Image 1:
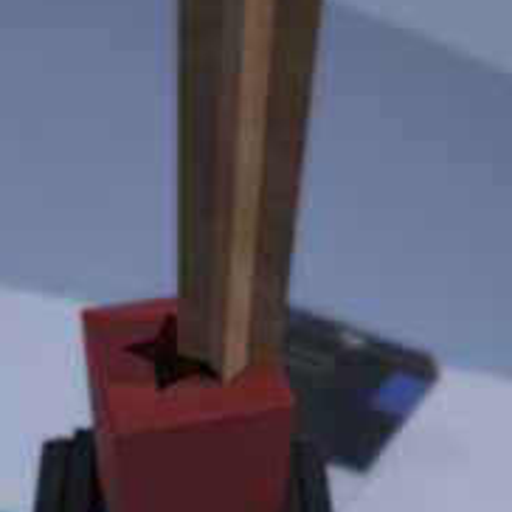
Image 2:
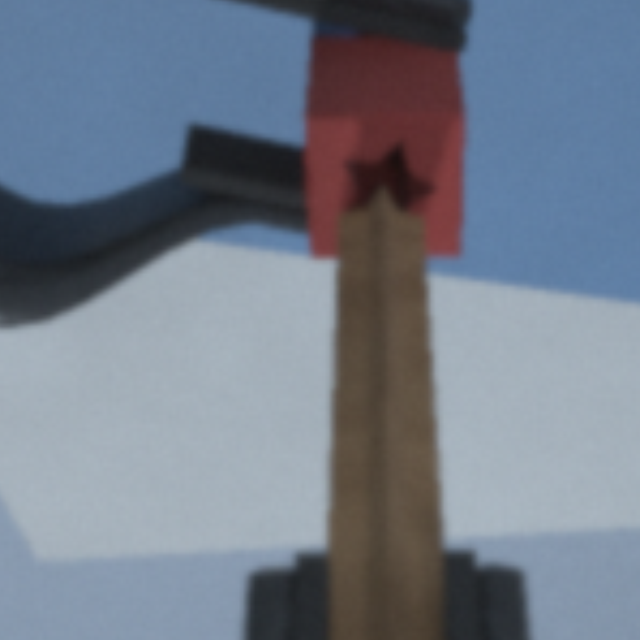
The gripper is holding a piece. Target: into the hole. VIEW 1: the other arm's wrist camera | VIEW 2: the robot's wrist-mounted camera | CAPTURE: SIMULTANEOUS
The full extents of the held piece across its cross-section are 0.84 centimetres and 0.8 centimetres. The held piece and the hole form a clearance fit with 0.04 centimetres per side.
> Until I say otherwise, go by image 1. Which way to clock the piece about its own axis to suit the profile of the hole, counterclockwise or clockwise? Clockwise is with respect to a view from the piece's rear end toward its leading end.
clockwise

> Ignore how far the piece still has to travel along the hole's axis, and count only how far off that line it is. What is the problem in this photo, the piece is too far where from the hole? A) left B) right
B

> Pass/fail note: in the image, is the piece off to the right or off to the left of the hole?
Off to the right
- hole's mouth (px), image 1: (182, 351)
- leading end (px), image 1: (230, 347)
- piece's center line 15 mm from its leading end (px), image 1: (240, 186)
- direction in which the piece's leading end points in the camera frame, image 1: [0.00, 0.63, 0.78]
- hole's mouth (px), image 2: (385, 190)
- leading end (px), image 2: (380, 228)
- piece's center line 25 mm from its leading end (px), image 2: (382, 363)
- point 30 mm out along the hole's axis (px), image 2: (388, 352)
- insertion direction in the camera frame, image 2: [-0.02, -0.67, 0.74]
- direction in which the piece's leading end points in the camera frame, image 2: [-0.02, -0.67, 0.74]
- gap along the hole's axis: 0.2 mm
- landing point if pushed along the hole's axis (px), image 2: (380, 228)
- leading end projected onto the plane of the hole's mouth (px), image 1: (230, 348)
